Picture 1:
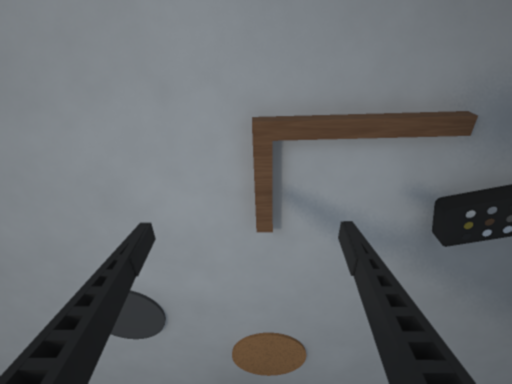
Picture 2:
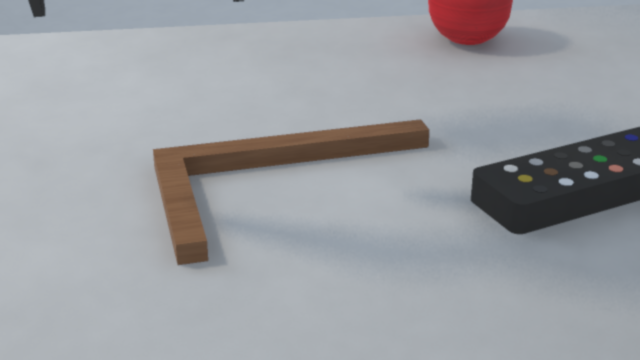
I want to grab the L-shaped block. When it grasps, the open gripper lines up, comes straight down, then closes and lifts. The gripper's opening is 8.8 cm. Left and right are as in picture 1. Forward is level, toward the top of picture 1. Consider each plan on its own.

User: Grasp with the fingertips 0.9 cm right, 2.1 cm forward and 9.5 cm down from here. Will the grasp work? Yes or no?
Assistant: No

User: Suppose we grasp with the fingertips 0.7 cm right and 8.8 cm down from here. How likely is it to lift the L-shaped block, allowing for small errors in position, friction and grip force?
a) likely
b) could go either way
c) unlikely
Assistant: b

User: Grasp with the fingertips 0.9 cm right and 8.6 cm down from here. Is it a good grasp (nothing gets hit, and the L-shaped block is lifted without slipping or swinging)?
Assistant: No.
